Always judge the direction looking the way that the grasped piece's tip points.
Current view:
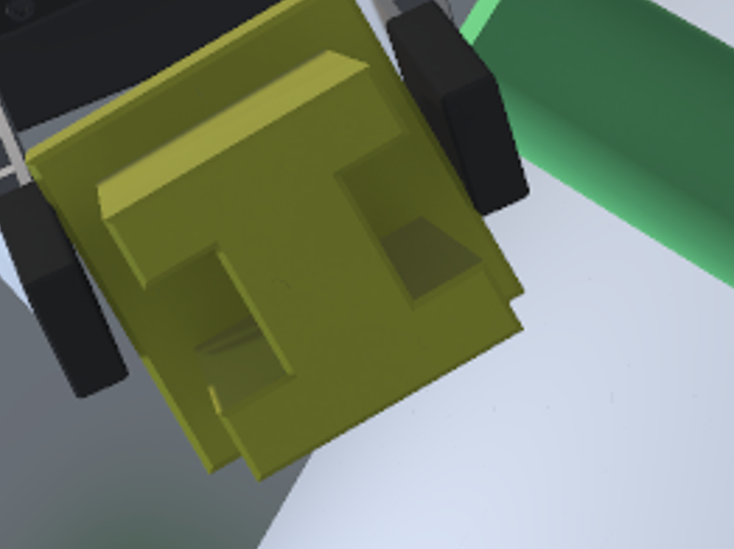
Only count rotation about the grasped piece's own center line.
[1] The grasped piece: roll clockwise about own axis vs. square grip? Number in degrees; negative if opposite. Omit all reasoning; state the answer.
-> 6
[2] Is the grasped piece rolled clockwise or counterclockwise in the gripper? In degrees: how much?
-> 6 deg clockwise
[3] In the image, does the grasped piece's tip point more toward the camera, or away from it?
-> Toward
